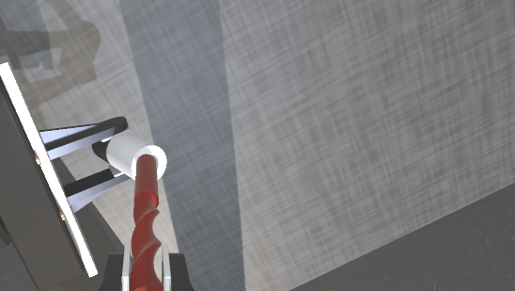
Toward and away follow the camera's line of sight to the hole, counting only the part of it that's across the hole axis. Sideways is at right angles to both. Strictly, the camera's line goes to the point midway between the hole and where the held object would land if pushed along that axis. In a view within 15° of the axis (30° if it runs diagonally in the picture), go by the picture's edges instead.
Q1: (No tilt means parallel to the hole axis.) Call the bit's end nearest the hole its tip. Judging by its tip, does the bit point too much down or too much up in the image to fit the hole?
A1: up

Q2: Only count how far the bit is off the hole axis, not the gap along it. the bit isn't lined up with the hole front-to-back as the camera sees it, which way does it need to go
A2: back, away from the camera

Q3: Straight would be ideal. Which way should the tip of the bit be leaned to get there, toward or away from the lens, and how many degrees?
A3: Toward the lens, 26°
